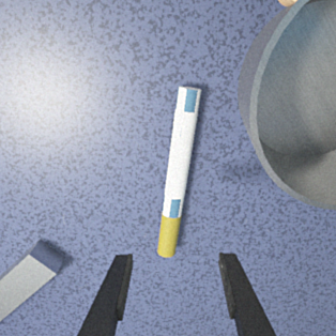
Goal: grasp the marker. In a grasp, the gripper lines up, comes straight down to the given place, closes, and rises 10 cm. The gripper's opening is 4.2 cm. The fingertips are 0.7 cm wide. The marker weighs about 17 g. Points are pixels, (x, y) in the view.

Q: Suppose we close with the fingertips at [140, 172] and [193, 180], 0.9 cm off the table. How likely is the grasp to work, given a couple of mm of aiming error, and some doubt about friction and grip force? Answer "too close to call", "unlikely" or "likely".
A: too close to call
